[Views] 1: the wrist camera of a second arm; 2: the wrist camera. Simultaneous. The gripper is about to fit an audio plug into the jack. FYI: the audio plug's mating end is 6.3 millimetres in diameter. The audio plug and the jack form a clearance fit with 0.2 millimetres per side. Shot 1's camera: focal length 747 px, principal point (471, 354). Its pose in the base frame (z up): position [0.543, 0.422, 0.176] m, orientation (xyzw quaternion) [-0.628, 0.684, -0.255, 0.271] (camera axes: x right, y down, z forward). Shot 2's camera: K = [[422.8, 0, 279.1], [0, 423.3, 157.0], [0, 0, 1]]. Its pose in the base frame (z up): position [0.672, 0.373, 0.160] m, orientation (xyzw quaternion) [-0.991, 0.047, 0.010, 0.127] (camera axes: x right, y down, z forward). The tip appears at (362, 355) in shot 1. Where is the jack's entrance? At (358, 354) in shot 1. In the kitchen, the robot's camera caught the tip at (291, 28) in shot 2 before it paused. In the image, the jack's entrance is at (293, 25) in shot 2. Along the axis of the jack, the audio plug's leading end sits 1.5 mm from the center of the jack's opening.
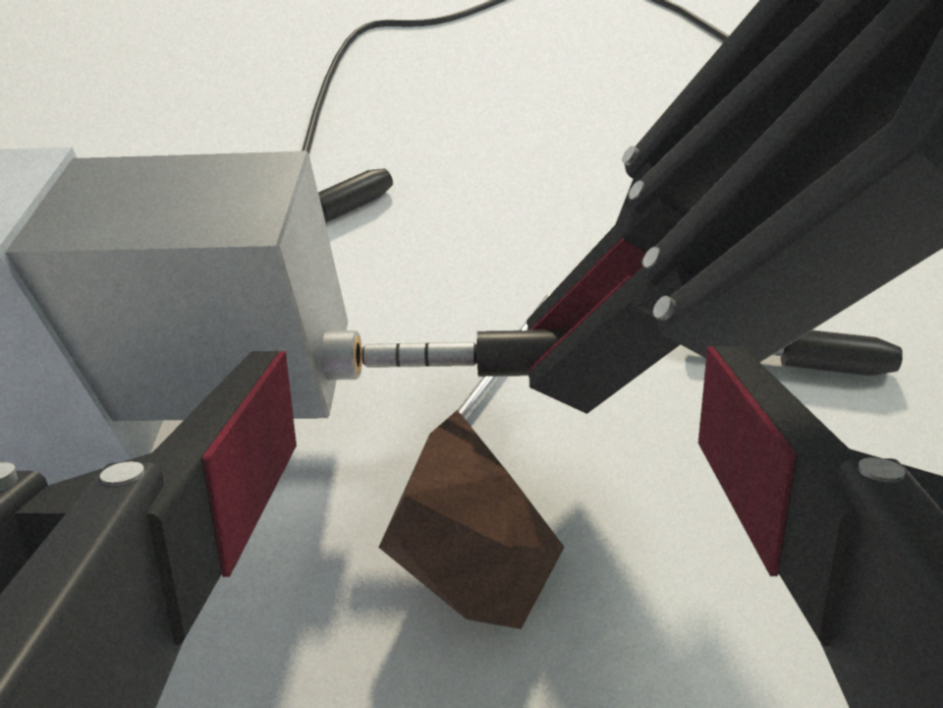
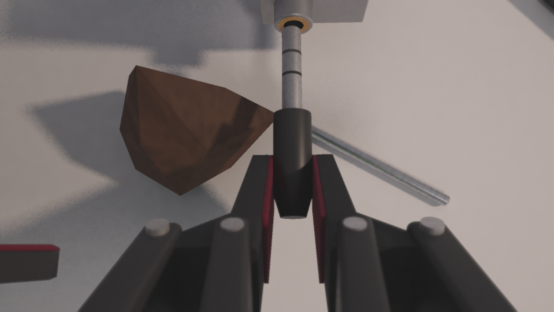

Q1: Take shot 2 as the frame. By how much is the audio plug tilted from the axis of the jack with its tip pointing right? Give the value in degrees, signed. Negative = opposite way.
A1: 0.0
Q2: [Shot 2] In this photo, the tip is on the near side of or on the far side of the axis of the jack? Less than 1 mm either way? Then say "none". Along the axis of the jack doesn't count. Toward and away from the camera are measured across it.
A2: none
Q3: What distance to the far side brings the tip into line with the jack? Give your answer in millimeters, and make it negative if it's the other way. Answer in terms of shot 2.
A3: 0.5
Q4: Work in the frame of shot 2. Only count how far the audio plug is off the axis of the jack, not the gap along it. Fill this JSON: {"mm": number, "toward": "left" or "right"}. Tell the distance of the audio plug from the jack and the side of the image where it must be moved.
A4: {"mm": 0.8, "toward": "right"}
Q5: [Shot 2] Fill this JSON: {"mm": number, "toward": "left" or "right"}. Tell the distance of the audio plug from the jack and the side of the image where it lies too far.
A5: {"mm": 0.8, "toward": "left"}
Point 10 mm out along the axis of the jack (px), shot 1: (395, 354)
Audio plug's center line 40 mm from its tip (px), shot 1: (516, 353)
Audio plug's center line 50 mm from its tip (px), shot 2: (292, 177)
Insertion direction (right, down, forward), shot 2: [0.00, -0.97, 0.25]
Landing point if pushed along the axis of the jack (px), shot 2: (291, 25)
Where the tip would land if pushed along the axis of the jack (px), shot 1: (357, 355)
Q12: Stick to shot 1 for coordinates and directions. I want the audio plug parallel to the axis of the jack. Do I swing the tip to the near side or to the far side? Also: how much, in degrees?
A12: 0.0 degrees
